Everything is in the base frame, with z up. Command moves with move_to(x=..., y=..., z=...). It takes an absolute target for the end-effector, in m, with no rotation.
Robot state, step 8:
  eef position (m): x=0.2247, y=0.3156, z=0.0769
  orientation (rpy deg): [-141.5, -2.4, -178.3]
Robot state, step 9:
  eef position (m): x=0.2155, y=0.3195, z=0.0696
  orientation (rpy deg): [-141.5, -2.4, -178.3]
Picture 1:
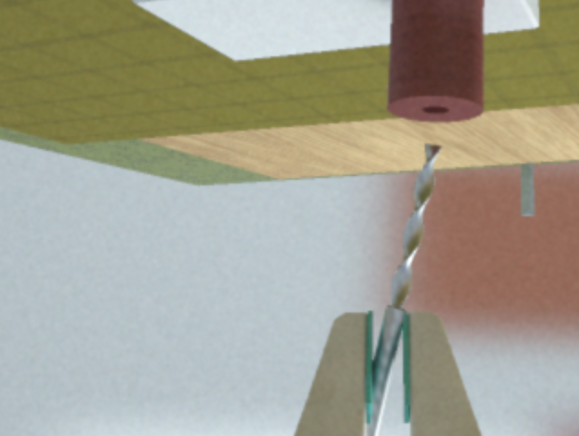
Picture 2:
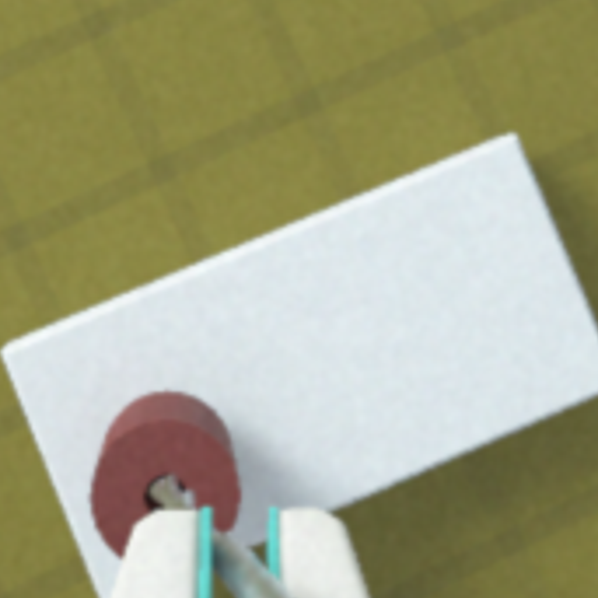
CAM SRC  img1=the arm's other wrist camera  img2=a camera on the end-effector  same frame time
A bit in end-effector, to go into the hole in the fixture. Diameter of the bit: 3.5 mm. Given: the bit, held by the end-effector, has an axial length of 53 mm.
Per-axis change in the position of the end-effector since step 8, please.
x=-0.0092, y=0.0039, z=-0.0073

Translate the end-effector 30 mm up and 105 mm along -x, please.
move_to(x=0.1105, y=0.3195, z=0.0996)

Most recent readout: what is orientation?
[-141.5, -2.4, -178.3]
